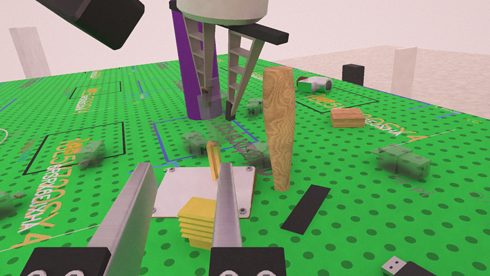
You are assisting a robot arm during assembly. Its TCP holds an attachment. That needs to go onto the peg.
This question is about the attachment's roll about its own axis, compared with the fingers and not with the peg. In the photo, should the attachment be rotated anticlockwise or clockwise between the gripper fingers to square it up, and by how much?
It should be rotated 14° anticlockwise between the fingers.
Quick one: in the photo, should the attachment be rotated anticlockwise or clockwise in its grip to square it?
It should be rotated anticlockwise in its grip.
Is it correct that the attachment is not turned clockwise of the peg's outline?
Yes
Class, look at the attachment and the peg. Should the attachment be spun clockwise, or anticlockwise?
clockwise
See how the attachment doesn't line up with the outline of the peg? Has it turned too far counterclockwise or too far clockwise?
counterclockwise
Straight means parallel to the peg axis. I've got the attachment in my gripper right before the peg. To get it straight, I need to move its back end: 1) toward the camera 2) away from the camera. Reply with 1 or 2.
1
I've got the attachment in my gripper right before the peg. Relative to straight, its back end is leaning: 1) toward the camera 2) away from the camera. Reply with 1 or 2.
2
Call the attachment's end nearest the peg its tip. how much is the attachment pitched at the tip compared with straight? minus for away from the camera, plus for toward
+4°
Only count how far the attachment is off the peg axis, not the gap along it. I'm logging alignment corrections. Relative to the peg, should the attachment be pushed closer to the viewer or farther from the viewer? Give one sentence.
It should be pushed farther from the viewer.
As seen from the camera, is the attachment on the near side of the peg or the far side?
near
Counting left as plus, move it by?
8.1 mm
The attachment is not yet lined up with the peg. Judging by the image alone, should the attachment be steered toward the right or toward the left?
Toward the left
